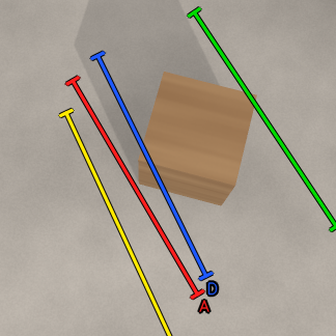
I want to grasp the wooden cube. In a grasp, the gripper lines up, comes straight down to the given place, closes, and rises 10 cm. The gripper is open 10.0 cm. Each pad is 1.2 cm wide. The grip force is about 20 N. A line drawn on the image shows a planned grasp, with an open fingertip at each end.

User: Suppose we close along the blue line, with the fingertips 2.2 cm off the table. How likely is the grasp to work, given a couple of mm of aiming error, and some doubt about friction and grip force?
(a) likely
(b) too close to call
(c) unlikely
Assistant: c
